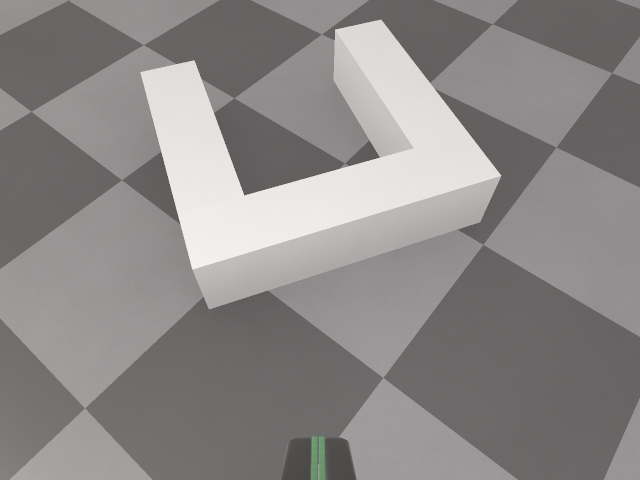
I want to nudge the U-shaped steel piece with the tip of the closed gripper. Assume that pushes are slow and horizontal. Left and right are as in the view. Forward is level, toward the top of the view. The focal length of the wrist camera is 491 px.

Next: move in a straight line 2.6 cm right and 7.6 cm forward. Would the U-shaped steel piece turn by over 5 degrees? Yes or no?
Yes

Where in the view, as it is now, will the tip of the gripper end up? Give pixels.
(406, 174)

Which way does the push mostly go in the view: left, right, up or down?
up
